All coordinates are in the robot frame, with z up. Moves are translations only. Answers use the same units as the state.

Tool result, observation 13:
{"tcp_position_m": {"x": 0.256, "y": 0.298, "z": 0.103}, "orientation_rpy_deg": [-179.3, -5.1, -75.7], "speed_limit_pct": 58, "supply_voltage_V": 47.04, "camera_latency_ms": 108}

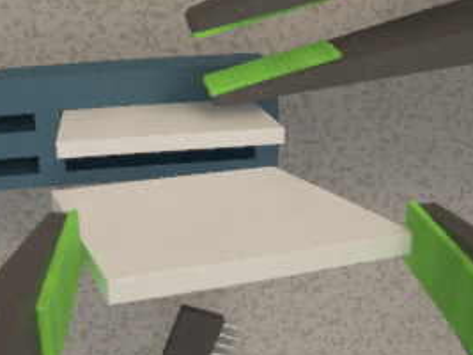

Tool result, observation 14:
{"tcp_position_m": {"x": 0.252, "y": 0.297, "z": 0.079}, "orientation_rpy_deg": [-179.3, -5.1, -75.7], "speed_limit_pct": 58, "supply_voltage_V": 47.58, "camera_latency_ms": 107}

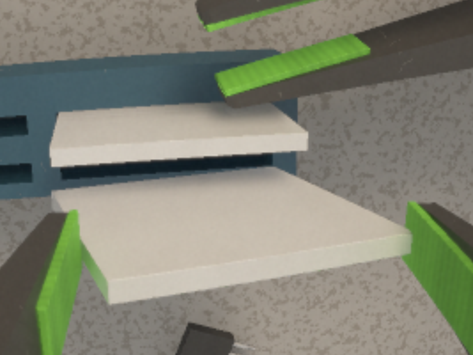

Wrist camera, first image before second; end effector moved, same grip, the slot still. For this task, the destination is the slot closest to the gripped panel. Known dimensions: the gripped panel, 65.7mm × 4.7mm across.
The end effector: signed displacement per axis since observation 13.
{"x": -0.004, "y": -0.001, "z": -0.024}
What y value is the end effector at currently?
0.297 m
